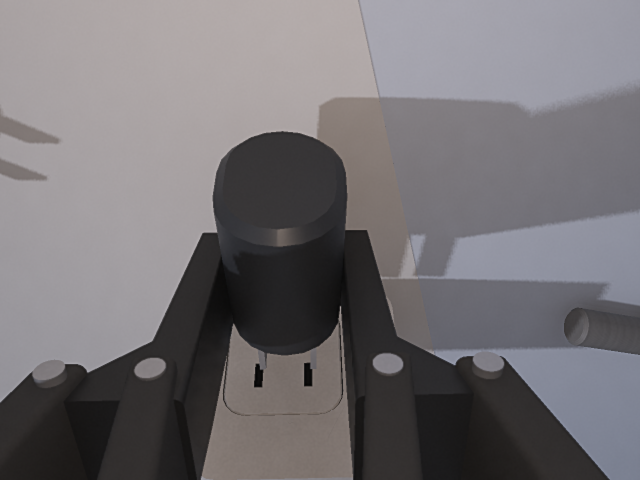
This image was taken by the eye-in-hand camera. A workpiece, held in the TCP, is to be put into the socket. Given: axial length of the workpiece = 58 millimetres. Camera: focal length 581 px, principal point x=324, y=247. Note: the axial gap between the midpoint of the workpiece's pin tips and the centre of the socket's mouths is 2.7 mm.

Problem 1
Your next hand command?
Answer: Tilt the workpiece's tail end 3° to the far side, pivoting on its tip. Shift the workpiece 2 mm left and 3 mm to the near side. Then slide it straight in.
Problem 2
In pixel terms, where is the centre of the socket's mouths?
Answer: x=284, y=357
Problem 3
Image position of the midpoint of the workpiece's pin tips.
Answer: x=289, y=341
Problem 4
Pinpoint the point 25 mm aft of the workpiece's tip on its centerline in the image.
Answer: x=286, y=284
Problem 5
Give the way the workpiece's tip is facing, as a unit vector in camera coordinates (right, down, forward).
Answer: [-0.02, 0.65, 0.76]
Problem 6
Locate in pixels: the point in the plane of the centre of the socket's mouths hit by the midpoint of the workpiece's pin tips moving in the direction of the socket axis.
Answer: x=289, y=347
